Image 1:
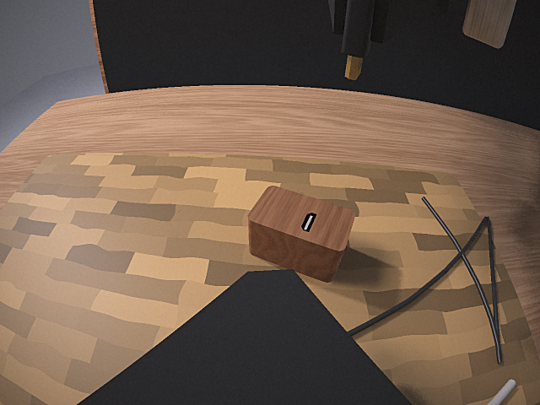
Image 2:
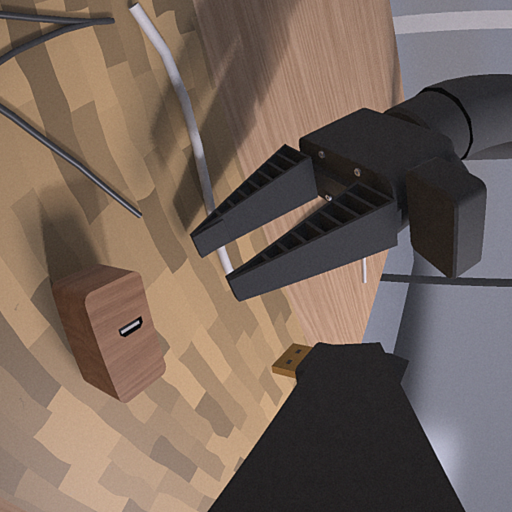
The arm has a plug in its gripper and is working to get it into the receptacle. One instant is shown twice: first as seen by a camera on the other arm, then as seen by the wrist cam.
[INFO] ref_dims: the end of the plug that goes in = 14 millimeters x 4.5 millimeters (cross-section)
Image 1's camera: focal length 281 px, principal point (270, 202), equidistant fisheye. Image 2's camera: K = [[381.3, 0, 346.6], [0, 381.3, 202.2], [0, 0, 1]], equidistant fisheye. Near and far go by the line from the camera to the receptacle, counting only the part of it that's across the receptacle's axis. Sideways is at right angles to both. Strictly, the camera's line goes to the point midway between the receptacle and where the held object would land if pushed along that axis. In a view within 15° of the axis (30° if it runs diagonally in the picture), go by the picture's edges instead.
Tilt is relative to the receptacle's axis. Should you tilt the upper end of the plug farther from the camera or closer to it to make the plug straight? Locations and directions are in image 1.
closer
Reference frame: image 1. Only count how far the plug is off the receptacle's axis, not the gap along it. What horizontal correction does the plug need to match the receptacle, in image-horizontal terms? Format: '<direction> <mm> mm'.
left 8 mm
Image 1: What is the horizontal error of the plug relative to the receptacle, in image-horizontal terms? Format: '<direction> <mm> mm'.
right 8 mm
